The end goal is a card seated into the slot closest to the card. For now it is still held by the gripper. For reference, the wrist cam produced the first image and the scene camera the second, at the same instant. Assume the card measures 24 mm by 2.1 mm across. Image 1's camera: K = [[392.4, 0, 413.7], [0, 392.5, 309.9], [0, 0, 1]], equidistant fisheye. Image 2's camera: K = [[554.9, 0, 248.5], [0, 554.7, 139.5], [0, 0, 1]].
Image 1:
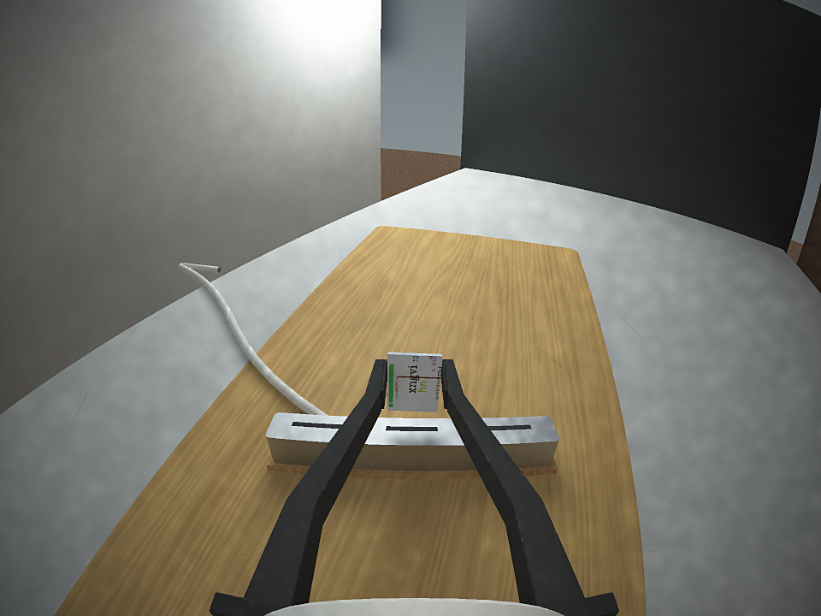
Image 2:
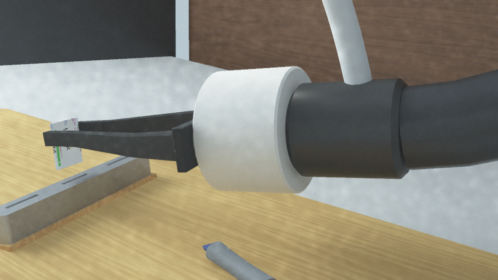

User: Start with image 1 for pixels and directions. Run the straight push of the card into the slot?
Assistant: Not yet. Move the card 3 mm closer to the camera. Then slide it straight in.
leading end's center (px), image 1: (412,410)
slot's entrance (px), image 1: (411,428)
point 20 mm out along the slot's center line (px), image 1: (412,396)
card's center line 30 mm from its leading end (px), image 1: (415,358)
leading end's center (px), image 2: (69,165)
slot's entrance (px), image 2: (75,178)
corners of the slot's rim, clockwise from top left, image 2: (60,184), (85,173), (89,173), (64,184)
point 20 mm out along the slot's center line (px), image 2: (70,150)
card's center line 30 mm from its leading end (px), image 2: (64,123)
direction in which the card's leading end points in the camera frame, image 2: [0.06, 0.98, 0.20]
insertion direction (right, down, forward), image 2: [0.09, 0.97, 0.21]
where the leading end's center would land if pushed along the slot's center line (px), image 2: (71,178)
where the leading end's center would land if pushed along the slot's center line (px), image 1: (411,424)

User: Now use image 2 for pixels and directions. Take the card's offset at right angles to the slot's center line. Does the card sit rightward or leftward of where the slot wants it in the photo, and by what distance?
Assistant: Leftward, 2 mm

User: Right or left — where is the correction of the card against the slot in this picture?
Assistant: Right
